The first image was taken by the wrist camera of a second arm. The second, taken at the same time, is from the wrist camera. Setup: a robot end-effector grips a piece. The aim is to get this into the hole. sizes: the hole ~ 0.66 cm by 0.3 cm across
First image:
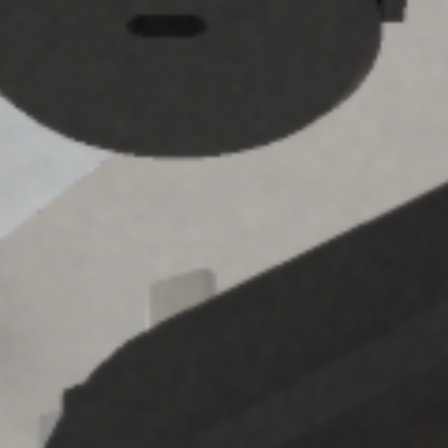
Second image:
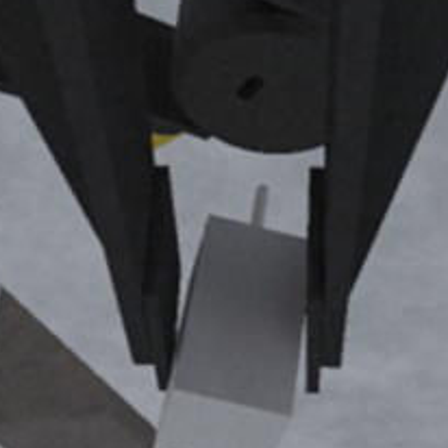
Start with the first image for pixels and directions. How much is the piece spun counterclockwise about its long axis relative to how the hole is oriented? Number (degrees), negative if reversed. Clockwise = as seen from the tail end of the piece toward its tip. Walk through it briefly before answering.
Across its tip, its midline runs from [146, 293] to [215, 273]
Matched to the hole, that would run from [143, 286] to [218, 280]
So it's rolled about 20° counterclockwise
Final answer: 20

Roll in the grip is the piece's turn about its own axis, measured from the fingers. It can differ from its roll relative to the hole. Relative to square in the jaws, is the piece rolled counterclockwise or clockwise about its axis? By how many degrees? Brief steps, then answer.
Across its tip, its midline runs from [146, 293] to [215, 273]
Square in the fingers, that would run from [150, 298] to [211, 268]
So it's rolled about 14° clockwise
Final answer: clockwise, 14°

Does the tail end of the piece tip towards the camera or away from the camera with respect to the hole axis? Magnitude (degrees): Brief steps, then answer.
Tip at [180, 283]
10 mm back along its center line: [188, 396]
If it were straight, that would be at [177, 405]
The difference has a component of 8.2 px towards the camera
At about 6.34 px/mm, that's 8.2 / 6.34 = 1.3 mm
Its tail end leans asin(1.3 / 10) = 7° that way, so its tip points away from the camera
Final answer: towards, 7°

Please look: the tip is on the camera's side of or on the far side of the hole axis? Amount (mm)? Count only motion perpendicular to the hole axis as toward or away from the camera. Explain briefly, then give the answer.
The first image: tip at [180, 283], hole at [167, 25]
The second image: tip at [260, 196], hole at [250, 88]
Let g be the gap along the axis, d the offset away from the first image's camera, and s the offset to the right in the first image
s ≈ 1.8 mm
In the first image it looks 19.4 mm out along the axis: 0.8 g + 0.6 d = 19.4
In the second image it looks 3.2 mm across the axis (right is positive): 0.85 d + 0.53 s = 3.2
Solving: g = 22.3 mm, d = 2.6 mm
Final answer: far side, 2.6 mm

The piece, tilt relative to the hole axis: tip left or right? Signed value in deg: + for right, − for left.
-5
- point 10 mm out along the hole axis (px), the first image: [163, 127]
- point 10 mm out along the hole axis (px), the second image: [246, 134]
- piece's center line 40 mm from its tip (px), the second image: [225, 402]
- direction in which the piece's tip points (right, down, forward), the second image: [0.11, -0.79, 0.60]
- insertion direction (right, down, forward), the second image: [0.05, -0.87, 0.49]
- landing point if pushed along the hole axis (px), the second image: [269, 89]
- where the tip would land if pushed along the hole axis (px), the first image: [188, 45]

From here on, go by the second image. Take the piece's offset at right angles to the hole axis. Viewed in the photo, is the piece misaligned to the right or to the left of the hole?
Right

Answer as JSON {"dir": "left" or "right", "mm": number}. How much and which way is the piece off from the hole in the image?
{"dir": "right", "mm": 3.2}
